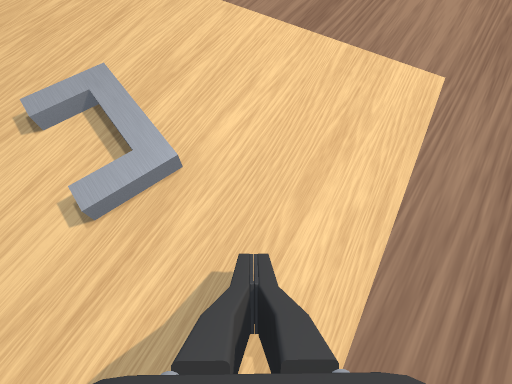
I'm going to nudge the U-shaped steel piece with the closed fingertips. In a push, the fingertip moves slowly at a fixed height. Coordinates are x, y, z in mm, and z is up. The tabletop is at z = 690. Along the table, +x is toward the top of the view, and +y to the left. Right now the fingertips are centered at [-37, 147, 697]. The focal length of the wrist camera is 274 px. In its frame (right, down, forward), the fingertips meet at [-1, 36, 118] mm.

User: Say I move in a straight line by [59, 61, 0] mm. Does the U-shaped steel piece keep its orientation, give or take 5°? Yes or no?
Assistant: Yes
